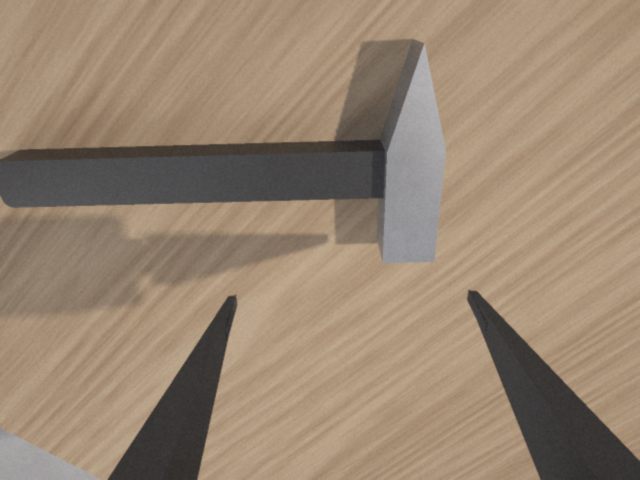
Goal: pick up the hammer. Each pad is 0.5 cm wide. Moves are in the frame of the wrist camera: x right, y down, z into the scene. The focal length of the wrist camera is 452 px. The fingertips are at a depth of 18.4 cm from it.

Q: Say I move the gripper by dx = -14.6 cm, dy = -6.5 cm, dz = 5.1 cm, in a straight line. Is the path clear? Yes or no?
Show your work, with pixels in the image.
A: Path of the gripper's tip: (351, 297) to (64, 159)
Height above the table: 6.5 cm to -1.0 cm
After 10.3 cm, a finger hits the hammer at (258, 201).
Answer: No

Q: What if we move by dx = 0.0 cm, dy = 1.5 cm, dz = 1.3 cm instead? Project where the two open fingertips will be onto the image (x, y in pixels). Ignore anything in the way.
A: (242, 329) and (457, 325)
